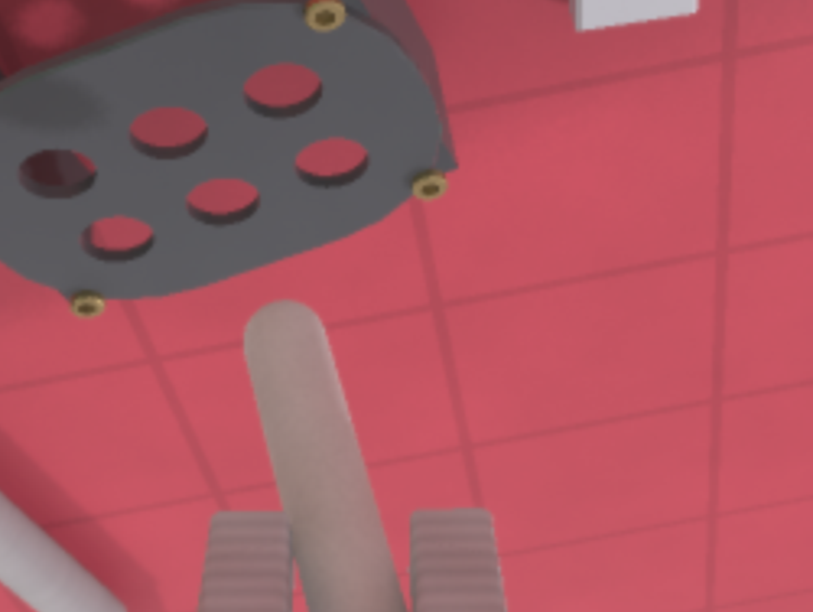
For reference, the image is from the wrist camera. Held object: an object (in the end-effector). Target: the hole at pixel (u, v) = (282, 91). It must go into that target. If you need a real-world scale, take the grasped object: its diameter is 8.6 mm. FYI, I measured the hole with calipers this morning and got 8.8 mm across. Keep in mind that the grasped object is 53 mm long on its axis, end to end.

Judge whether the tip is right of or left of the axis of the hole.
Left

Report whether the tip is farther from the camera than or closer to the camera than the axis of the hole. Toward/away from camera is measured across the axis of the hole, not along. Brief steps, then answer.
Tip at [275, 309], hole at [282, 91]
Gap along the axis ≈ 20.4 mm
Pushed straight in, it lands at [262, 161]
Its miss has a component of 66.8 px farther from the camera
Scale that way ≈ 5.91 px/mm
Offset = 66.8 / 5.91 = 11.3 mm
Final answer: Farther

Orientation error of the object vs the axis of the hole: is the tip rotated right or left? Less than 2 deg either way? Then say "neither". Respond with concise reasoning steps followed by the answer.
Tip at [275, 309]
30 mm back along its center line: [347, 574]
If it were straight, that would be at [300, 584]
The difference has a component of 47.7 px right
At about 10.99 px/mm, that's 47.7 / 10.99 = 4.3 mm
Its rear end leans asin(4.3 / 30) = 8° that way, so its tip points left
Final answer: Left

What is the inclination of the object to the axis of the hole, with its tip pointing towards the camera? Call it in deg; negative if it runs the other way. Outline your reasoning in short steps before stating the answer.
If it were straight, the object would be seen about 55° from end-on
It's seen about 56° from end-on
Its rear end leans 56 - 55 = 1° farther from the camera, so its tip points closer to the camera
Final answer: 1

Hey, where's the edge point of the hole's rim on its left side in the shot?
[242, 95]

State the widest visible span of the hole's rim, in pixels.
80 px

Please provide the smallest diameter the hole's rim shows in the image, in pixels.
54 px

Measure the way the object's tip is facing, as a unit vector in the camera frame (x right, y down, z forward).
[-0.26, -0.68, 0.69]

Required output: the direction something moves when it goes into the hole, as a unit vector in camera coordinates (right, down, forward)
[-0.12, -0.70, 0.71]

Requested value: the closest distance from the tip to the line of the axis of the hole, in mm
11.7 mm

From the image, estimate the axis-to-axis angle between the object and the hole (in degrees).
8 deg
